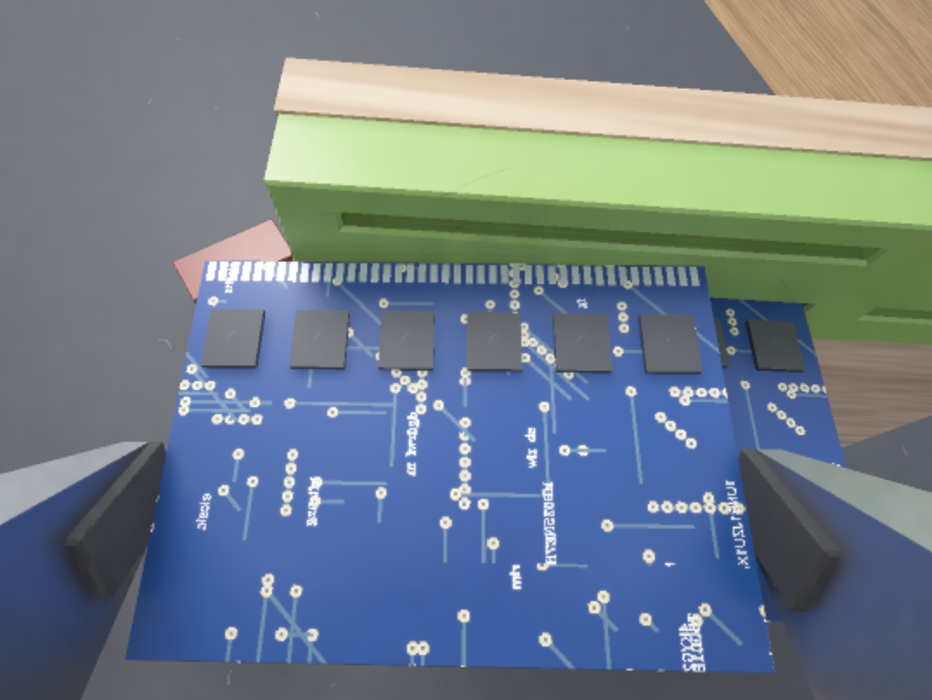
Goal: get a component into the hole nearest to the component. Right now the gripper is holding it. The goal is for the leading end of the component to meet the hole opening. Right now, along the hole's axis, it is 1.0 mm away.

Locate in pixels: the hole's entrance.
(613, 240)
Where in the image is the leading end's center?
(453, 265)
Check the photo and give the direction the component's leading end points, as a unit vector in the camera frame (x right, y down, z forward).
[0.02, -0.95, 0.32]
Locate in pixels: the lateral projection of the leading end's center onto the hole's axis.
(613, 245)
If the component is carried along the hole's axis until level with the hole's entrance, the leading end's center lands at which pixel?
(453, 260)
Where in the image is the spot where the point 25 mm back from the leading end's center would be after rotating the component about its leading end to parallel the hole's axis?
(448, 399)
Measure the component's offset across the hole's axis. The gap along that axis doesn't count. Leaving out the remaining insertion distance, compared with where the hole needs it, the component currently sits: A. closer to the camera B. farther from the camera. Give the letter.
B
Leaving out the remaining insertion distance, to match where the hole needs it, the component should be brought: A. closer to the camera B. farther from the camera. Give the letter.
A
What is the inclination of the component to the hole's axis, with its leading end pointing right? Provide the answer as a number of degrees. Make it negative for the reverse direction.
0
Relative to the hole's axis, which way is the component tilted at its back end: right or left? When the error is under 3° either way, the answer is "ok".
ok
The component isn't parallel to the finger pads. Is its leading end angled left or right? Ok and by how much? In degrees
0°
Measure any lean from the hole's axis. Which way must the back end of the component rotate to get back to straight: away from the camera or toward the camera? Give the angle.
Toward the camera, 3°
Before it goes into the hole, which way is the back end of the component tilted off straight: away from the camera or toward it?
The back end is tilted 3° away from the camera.
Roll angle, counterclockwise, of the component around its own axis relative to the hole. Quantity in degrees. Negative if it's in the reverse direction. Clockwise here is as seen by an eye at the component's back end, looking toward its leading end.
3
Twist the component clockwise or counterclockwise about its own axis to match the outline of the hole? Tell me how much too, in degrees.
3° clockwise
